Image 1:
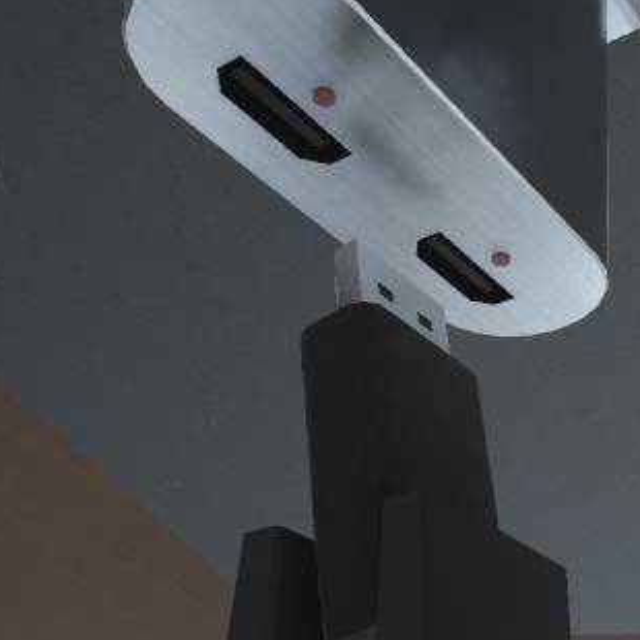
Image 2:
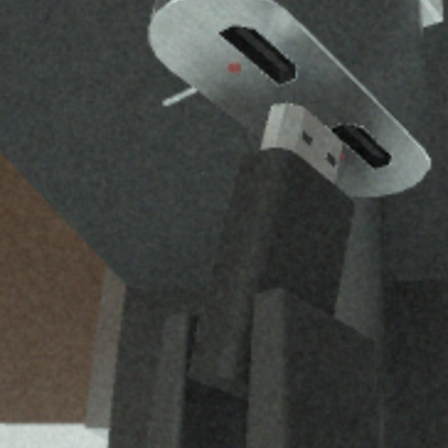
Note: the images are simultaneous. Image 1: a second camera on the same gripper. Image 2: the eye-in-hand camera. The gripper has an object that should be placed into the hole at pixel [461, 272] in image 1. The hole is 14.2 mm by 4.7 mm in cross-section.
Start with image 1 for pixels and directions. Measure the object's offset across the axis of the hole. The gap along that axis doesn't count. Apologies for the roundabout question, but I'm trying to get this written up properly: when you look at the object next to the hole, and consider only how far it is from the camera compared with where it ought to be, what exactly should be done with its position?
Move it farther from the camera

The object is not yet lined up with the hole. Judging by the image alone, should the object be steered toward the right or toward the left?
Toward the right

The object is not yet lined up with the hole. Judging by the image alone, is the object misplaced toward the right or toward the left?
Toward the left

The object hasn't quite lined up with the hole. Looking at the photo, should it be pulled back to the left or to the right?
It should be pulled back to the right.

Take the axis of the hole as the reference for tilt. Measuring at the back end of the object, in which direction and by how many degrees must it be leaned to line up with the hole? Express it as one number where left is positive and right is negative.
+8°

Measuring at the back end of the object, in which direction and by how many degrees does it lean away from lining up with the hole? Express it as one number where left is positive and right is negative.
-8°

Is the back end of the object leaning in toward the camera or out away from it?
toward

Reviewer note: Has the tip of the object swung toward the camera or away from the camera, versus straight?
The tip has swung 6° away from the camera.

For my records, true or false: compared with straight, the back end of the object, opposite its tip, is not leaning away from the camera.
True
